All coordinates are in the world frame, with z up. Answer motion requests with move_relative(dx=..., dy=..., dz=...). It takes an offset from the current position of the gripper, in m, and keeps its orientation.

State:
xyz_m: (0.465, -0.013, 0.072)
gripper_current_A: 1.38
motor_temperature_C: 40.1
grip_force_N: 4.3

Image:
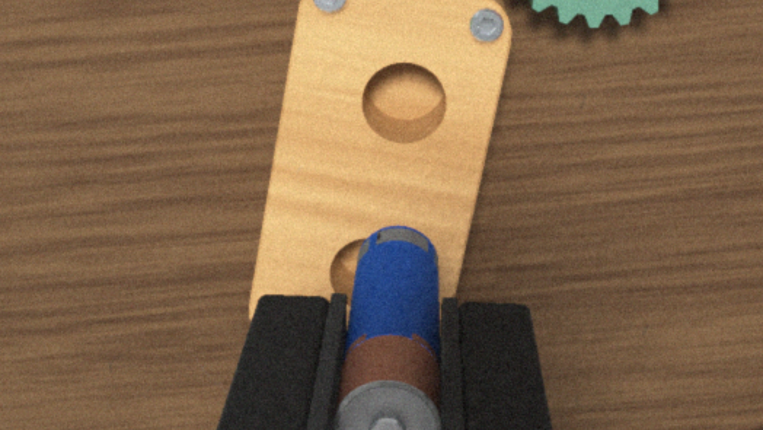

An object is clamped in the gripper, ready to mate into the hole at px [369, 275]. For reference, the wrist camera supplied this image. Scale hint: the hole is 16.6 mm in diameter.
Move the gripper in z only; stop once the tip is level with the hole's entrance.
move_relative(dx=0.000, dy=0.000, dz=-0.027)
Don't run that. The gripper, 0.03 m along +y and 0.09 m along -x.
move_relative(dx=-0.090, dy=0.030, dz=0.000)
